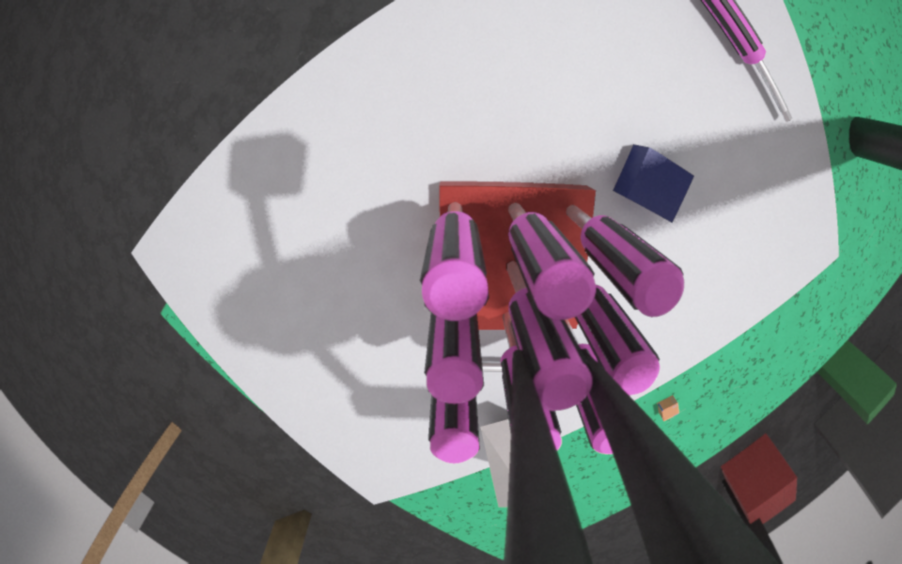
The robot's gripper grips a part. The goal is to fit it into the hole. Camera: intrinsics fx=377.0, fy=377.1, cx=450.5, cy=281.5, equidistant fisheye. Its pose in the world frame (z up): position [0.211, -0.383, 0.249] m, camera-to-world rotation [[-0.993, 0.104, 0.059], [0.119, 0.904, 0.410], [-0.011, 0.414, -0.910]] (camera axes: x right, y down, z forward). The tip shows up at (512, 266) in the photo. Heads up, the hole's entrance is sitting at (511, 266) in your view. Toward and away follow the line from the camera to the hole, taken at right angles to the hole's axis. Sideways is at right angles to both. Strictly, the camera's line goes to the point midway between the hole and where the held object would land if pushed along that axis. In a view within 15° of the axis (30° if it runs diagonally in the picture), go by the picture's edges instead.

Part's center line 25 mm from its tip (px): (518, 280)
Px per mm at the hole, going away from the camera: 1.4
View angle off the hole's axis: 23.6 deg
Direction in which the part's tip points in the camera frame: [0.01, -0.37, 0.93]
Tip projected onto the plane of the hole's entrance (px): (512, 264)

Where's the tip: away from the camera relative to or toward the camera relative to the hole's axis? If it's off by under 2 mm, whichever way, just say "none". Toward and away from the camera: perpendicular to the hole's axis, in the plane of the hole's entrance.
none

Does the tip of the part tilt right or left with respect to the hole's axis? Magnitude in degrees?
1.2 deg left

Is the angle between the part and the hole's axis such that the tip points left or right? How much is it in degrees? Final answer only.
1.2 deg left

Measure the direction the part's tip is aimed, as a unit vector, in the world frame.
[0.01, 0.05, -1.00]

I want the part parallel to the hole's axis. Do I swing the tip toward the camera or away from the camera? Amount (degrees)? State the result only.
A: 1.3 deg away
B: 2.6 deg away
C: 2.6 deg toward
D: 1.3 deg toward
C

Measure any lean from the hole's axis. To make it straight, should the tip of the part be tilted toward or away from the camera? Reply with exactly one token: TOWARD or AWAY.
TOWARD

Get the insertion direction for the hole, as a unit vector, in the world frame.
[0.00, 0.00, -1.00]
